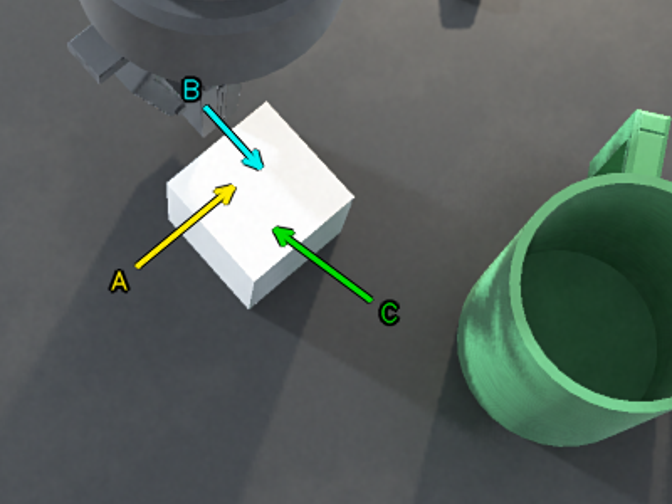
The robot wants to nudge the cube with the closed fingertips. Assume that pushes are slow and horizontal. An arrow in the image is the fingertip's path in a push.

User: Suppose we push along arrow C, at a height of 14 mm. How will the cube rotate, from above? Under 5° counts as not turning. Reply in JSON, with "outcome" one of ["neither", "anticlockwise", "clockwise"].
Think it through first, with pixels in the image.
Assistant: The push goes from (369, 299) to (276, 230).
In the image, it goes mostly left.
The center of mass is at (257, 208). Projected to the push's height, it's at (256, 215).
The push's line passes through the center of mass.
Pushing left, through the center of mass, slides it with almost no turn.
Answer: {"outcome": "neither"}
